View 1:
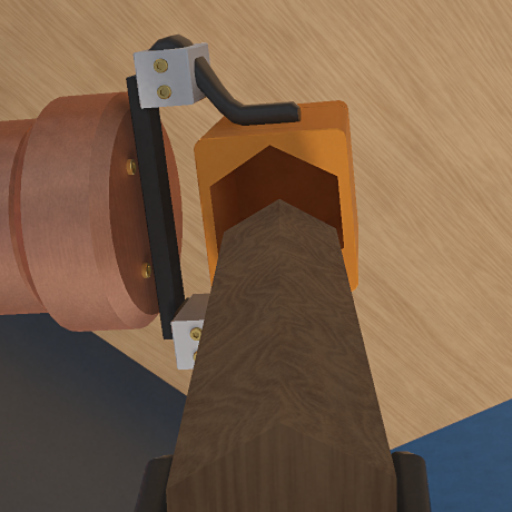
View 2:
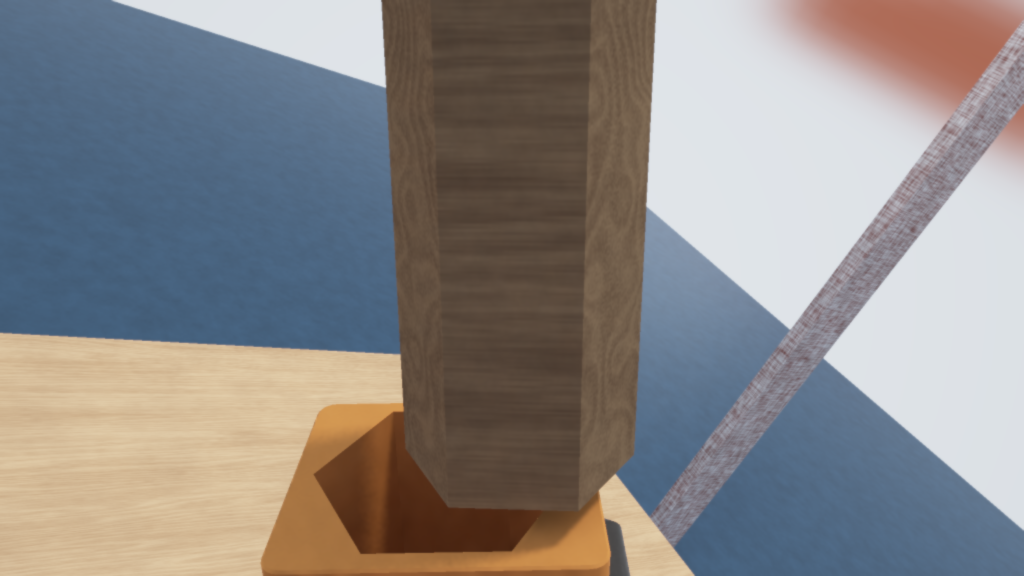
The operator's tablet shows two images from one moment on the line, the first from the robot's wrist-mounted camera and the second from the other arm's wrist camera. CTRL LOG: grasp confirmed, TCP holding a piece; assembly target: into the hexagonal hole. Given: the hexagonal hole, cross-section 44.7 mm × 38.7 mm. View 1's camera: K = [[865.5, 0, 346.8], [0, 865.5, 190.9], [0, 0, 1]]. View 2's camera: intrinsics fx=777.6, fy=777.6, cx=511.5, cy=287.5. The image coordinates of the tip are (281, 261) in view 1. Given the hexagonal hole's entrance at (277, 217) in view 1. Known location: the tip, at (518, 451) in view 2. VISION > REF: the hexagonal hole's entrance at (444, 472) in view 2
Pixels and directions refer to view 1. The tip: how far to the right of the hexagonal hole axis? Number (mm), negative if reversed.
5.0
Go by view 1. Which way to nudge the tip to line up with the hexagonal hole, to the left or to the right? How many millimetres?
left, 5.0 mm
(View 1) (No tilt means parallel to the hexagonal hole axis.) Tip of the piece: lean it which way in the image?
Right
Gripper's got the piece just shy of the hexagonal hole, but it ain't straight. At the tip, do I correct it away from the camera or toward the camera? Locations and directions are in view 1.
Toward
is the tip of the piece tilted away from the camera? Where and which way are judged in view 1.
yes
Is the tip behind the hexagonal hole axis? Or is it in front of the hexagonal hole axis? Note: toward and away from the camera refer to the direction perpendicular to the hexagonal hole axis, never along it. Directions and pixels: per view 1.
behind
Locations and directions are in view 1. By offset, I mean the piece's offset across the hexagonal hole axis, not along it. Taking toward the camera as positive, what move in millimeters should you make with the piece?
11.7 mm
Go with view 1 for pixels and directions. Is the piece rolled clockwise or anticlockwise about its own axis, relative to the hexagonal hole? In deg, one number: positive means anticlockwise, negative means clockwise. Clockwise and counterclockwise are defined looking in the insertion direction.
-4
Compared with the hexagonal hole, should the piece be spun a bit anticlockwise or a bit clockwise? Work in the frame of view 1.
anticlockwise
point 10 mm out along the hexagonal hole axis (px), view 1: (274, 226)
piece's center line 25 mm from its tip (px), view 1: (281, 288)
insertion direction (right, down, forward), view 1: [0.01, -0.23, 0.97]
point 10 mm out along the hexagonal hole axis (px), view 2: (442, 422)
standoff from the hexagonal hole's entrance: 3.9 mm
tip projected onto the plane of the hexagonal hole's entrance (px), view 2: (518, 470)
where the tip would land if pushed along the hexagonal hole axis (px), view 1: (282, 257)
